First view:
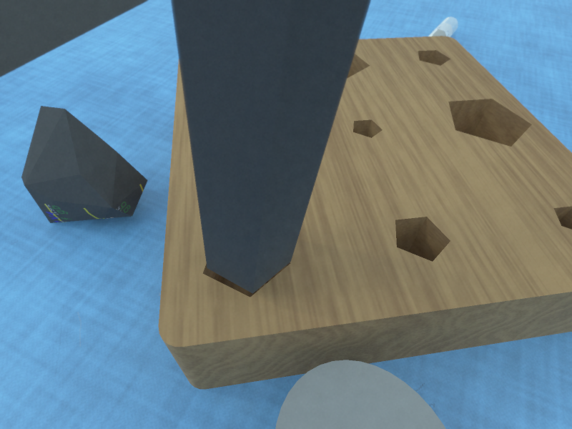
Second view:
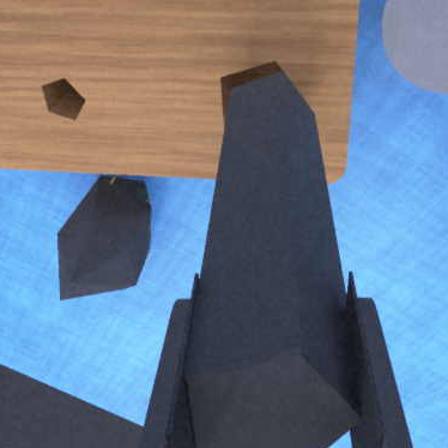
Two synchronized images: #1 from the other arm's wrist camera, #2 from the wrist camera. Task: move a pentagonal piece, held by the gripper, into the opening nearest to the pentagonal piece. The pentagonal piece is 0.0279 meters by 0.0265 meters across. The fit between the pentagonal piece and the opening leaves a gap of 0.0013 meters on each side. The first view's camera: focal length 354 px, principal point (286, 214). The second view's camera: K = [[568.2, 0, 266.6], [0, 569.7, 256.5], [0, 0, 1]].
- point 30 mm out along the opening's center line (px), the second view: (248, 150)
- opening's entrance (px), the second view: (261, 106)
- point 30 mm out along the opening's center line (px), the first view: (240, 200)
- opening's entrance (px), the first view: (246, 256)
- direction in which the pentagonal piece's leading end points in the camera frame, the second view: [0.00, -0.57, 0.82]

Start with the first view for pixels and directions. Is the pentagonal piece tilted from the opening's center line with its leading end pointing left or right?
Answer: left

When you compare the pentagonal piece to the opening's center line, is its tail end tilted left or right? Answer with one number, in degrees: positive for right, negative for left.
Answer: 4.5
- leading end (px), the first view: (248, 253)
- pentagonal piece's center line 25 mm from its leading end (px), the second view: (269, 145)
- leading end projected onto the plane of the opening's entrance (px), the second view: (271, 104)

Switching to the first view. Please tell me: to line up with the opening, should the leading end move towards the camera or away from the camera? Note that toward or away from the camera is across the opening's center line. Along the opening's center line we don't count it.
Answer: away

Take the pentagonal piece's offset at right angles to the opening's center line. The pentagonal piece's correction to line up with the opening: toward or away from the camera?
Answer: Away
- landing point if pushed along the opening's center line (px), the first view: (249, 264)
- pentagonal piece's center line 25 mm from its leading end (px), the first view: (252, 212)
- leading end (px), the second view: (269, 113)

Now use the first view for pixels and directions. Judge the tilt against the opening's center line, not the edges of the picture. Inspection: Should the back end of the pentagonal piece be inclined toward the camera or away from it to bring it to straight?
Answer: The back end should be inclined 6.7° away from the camera.

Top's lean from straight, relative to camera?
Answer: 6.7° toward the camera.
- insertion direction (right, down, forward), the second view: [0.12, -0.63, 0.76]

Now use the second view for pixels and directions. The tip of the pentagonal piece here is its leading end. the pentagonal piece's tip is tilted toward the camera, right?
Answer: no

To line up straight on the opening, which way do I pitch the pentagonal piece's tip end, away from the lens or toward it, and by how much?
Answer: Toward the lens, 6.1°
